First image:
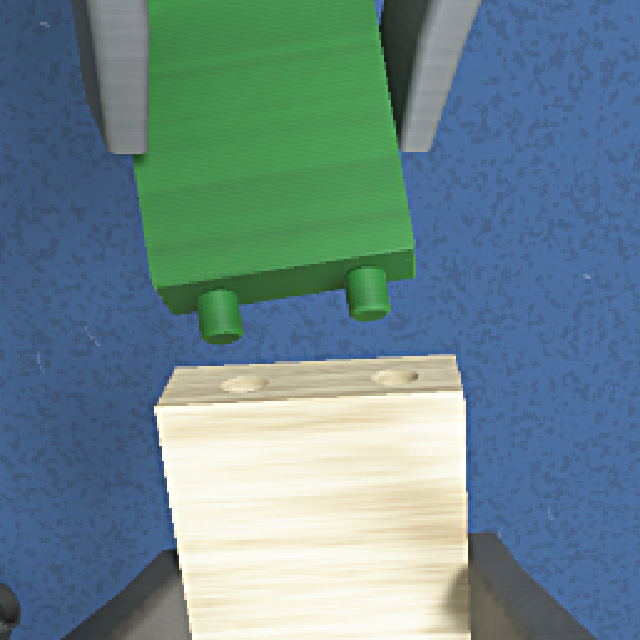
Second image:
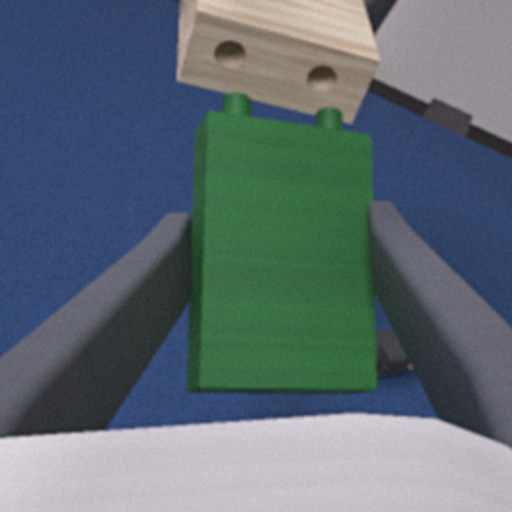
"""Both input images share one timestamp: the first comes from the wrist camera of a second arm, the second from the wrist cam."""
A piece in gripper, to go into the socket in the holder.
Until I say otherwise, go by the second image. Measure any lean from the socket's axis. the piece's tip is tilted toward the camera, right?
yes

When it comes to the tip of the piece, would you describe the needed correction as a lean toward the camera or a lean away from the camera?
Away

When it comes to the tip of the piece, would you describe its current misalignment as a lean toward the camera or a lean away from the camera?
Toward

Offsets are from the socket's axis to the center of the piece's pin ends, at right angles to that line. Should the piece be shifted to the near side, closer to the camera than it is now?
Yes

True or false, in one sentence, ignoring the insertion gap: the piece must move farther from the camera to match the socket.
False, it must not move farther from the camera.

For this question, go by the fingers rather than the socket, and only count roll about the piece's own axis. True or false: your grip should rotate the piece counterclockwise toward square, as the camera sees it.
True

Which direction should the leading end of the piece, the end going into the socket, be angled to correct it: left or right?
left

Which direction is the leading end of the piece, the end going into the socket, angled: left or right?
right
